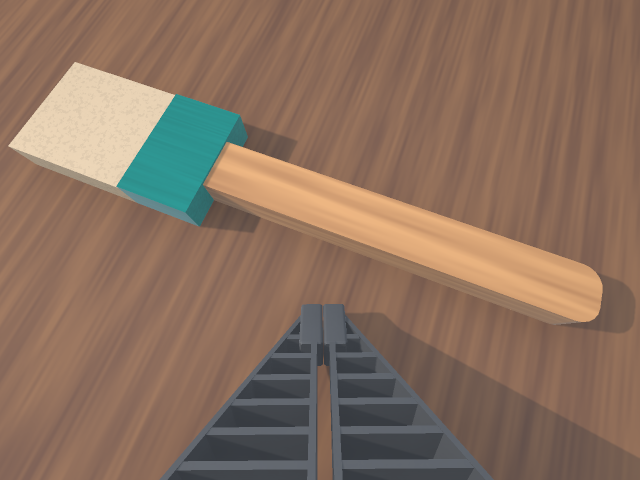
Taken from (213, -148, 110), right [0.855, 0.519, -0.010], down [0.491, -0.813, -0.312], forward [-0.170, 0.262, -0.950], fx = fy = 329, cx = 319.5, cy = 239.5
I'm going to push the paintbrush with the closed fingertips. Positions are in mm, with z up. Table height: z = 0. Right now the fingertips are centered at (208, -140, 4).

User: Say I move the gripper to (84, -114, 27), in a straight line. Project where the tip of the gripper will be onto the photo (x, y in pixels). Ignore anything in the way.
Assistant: (42, 45)

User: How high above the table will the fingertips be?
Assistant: 27 mm

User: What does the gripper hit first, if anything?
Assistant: The paintbrush
